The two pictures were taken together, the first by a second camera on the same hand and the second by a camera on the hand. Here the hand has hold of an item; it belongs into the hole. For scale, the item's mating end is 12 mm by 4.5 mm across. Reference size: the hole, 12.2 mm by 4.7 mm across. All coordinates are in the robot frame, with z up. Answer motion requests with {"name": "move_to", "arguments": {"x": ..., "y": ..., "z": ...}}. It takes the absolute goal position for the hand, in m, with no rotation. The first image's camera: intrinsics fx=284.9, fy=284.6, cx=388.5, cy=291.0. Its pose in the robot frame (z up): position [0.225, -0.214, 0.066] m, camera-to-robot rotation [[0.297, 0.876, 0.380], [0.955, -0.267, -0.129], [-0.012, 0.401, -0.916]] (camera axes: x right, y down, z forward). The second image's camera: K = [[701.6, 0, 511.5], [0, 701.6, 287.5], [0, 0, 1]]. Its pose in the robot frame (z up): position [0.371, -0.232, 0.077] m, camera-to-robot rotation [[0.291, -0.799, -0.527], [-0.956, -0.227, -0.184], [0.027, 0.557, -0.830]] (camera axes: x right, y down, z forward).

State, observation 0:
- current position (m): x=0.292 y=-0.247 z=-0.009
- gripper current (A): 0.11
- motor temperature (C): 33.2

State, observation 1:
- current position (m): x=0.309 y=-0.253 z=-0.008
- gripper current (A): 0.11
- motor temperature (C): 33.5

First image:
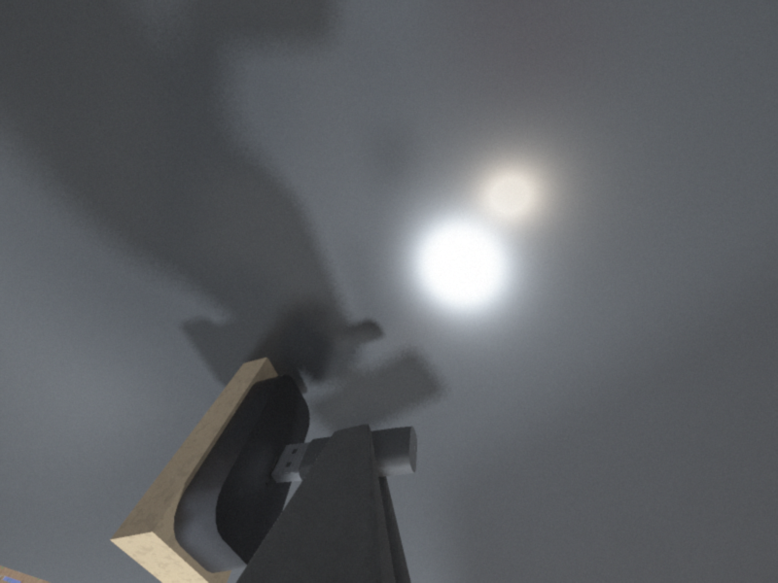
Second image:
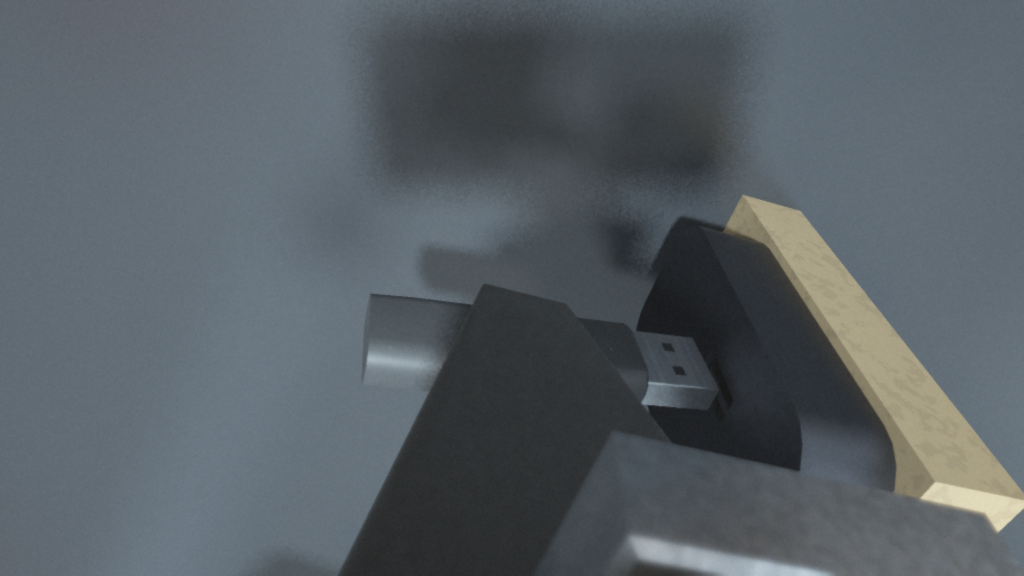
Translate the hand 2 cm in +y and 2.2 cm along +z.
{"name": "move_to", "arguments": {"x": 0.309, "y": -0.233, "z": 0.014}}
